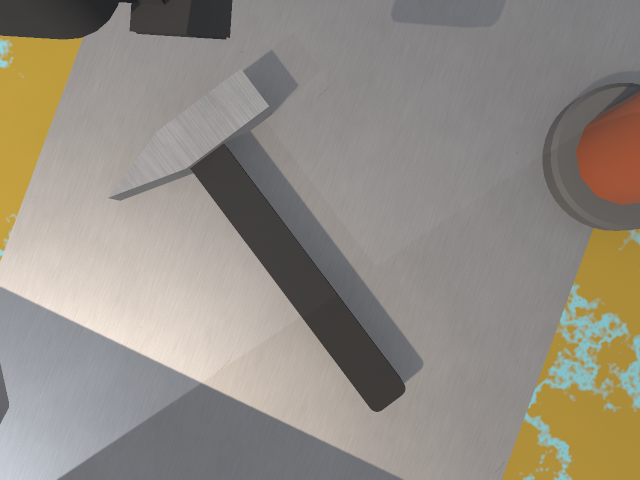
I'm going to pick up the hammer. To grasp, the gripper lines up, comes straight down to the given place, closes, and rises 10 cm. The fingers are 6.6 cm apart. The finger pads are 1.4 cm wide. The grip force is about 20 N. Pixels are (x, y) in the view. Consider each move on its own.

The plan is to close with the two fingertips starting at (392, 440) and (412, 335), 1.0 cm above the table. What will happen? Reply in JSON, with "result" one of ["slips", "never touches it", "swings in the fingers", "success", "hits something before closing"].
{"result": "slips"}

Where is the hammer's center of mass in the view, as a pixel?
(209, 149)

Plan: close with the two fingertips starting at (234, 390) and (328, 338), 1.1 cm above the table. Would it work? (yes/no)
no
